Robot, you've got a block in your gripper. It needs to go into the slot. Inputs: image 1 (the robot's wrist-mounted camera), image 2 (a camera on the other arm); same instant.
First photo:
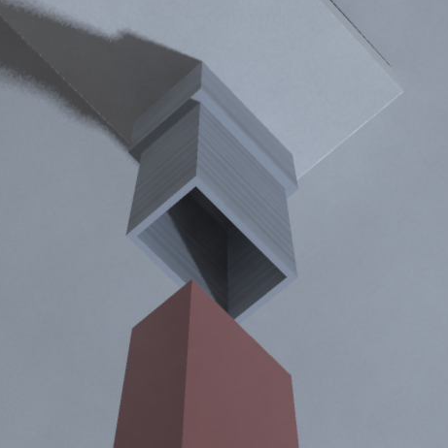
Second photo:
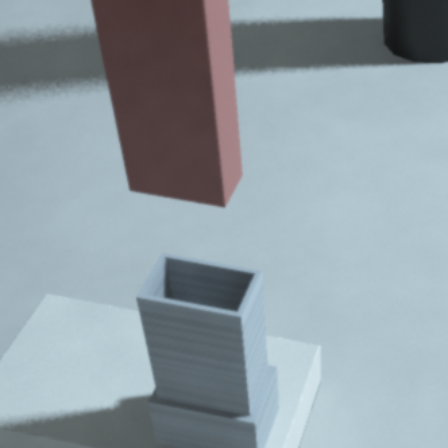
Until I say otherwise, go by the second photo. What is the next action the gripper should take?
It's lined up and straight, so push it straight in.
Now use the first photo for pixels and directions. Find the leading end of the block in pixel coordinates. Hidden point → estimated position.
(212, 348)
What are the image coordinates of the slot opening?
(212, 256)
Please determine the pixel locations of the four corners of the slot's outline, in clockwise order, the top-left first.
(136, 236), (195, 186), (287, 277), (228, 324)
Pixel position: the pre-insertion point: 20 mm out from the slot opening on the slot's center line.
(211, 317)
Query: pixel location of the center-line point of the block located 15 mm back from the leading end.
(211, 410)
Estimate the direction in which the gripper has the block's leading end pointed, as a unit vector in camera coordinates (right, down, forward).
[0.01, -0.30, 0.95]
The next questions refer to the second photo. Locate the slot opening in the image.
(200, 283)
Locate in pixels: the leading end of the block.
(187, 186)
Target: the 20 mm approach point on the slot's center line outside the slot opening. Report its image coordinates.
(191, 219)
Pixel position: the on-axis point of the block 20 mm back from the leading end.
(176, 105)
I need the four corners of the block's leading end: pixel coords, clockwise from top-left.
(153, 165), (237, 180), (223, 207), (135, 192)
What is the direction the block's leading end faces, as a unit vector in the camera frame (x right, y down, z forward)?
[-0.07, 0.69, 0.72]
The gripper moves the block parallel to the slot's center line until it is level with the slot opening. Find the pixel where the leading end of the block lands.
(200, 282)
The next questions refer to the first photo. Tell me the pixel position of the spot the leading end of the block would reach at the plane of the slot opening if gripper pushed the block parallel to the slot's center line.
(213, 255)
